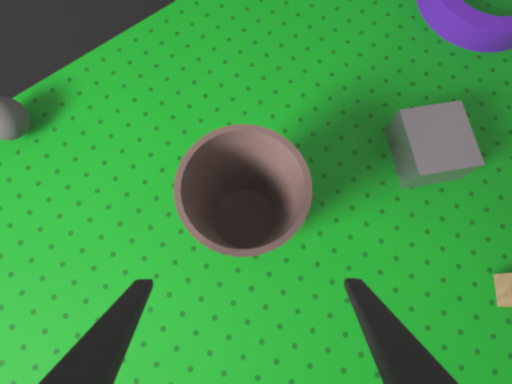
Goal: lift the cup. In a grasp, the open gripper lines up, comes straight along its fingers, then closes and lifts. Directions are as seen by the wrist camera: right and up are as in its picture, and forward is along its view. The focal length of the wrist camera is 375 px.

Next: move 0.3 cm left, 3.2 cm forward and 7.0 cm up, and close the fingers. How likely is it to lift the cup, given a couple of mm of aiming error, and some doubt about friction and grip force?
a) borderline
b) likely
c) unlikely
c

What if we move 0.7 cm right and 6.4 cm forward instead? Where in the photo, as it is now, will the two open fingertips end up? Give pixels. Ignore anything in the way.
(195, 255) and (330, 255)

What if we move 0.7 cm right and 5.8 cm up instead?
(169, 139) and (360, 140)
